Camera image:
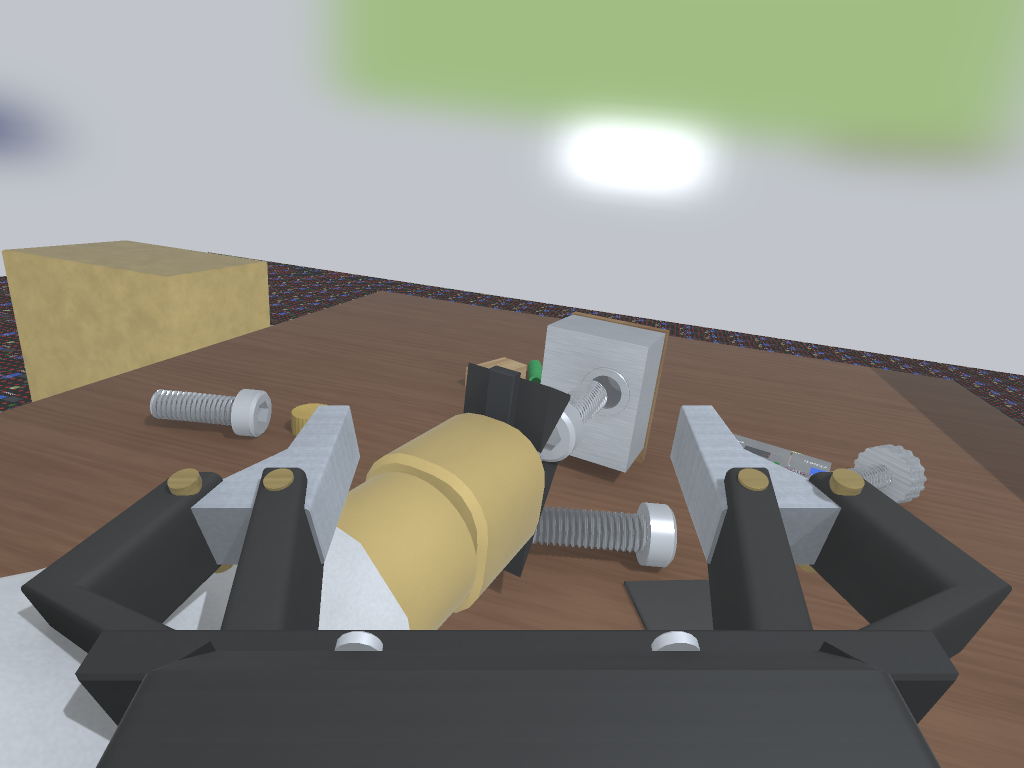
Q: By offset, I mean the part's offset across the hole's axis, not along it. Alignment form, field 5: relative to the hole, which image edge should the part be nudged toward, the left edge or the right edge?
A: Right edge
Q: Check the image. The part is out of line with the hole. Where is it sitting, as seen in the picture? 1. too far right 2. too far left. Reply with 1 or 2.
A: 2
